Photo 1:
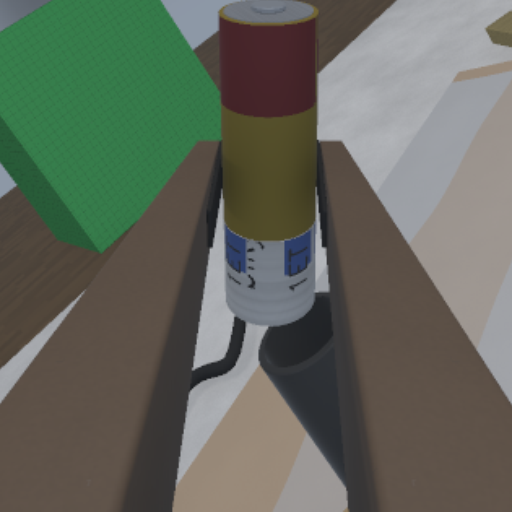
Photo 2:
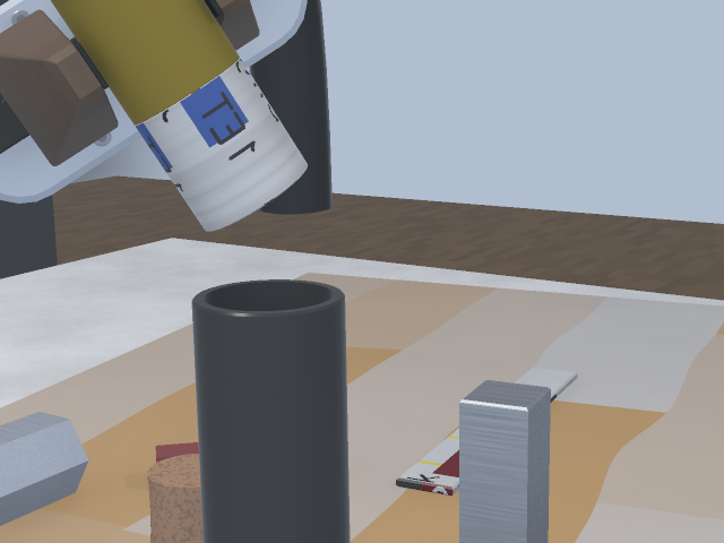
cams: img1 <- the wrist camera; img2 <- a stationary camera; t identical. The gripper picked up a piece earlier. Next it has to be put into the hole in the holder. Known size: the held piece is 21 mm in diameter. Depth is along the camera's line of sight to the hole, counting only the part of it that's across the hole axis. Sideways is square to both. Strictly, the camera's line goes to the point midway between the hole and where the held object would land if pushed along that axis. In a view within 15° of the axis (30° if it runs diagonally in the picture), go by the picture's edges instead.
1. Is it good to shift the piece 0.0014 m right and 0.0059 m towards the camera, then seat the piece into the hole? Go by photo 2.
No. Tilt the piece's back end 31° right and 3° away from the camera, pivoting on its tip. Then make that move, and push it straight in.
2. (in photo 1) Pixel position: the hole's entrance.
(302, 330)
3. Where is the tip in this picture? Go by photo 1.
(270, 296)
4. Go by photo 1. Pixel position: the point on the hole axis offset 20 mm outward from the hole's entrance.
(260, 268)
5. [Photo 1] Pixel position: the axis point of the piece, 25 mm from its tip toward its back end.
(269, 202)
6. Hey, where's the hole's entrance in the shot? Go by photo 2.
(268, 295)
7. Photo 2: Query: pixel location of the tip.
(257, 198)
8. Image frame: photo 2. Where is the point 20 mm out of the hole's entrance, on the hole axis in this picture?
(264, 178)
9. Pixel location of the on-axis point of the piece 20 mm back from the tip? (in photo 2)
(192, 99)
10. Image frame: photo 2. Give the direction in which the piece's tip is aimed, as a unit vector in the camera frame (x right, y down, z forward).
[0.52, 0.81, 0.27]
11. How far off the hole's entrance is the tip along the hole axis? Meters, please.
0.0158 m
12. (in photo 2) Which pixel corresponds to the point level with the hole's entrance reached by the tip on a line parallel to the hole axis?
(260, 288)
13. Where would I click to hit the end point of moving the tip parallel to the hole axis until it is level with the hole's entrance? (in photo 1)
(304, 346)
